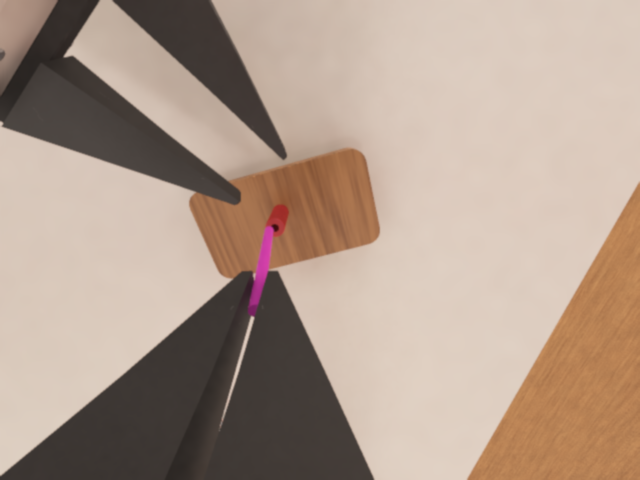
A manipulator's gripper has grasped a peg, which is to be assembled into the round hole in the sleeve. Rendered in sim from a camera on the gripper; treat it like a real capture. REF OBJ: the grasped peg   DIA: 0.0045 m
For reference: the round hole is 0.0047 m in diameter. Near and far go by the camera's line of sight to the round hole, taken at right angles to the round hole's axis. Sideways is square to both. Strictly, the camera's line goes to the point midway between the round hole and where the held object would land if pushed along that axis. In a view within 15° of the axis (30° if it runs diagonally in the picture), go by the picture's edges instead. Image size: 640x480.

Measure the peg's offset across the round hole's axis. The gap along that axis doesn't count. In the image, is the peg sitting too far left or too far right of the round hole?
Left
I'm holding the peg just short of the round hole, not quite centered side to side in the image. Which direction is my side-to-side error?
Leftward.
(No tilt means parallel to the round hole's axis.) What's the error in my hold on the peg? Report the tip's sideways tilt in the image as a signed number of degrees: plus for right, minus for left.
-4°
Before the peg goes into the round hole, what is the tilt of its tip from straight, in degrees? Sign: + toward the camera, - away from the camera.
-2°
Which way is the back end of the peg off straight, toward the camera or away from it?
Toward the camera, by 2°.
